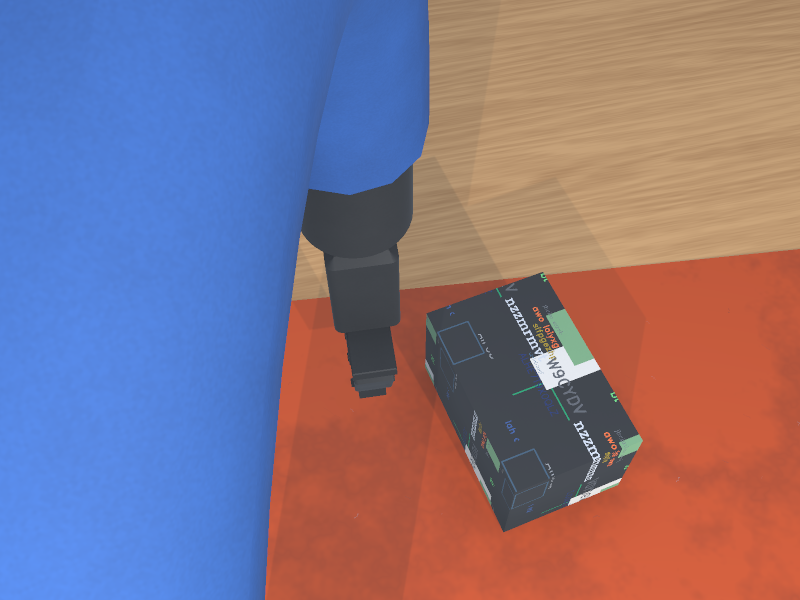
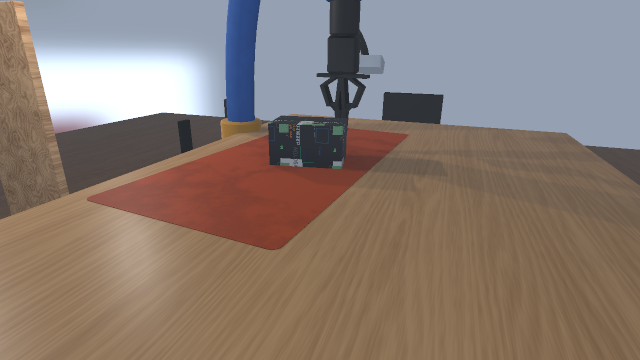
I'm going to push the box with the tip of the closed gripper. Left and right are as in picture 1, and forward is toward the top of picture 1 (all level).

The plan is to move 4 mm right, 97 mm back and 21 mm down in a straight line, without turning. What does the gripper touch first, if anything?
Nothing
